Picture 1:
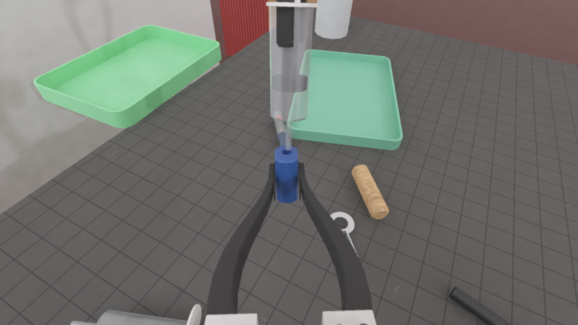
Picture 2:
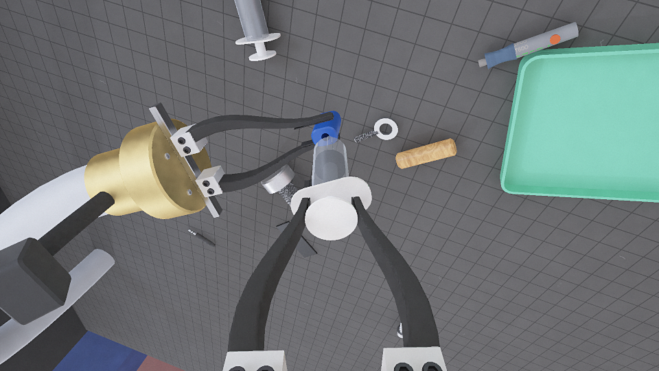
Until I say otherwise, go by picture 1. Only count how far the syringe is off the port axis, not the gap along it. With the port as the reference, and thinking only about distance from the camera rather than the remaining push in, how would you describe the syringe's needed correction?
Closer to the camera
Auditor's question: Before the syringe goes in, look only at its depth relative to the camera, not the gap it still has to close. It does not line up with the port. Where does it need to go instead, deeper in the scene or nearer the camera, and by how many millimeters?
Nearer the camera, 2.8 mm
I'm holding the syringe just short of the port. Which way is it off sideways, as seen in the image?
Right.
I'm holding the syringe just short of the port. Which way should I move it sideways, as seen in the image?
Left.
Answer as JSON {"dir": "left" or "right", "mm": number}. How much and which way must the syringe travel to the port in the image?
{"dir": "left", "mm": 1.1}
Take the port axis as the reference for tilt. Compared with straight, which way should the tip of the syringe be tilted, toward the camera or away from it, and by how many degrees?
Away from the camera, 6.5°
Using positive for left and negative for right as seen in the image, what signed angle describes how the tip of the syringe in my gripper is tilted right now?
2.0°
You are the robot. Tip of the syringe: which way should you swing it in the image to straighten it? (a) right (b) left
a
